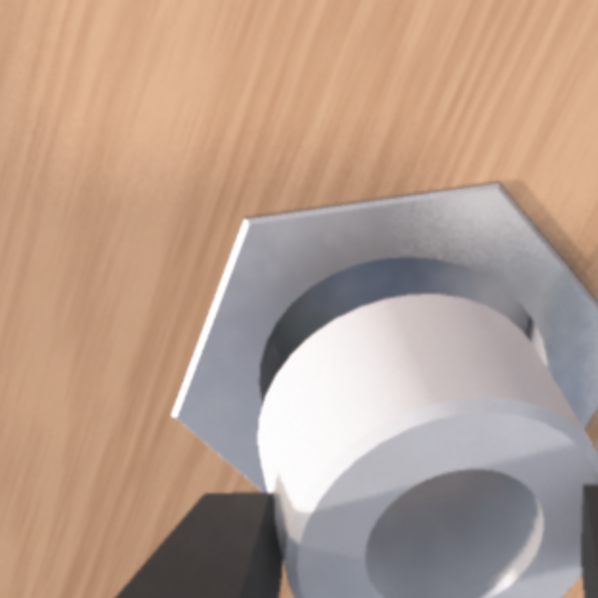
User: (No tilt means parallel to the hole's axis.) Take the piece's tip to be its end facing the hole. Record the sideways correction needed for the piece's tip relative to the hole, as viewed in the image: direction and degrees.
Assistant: Right, 11°

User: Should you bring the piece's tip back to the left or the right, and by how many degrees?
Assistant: The right, 11°
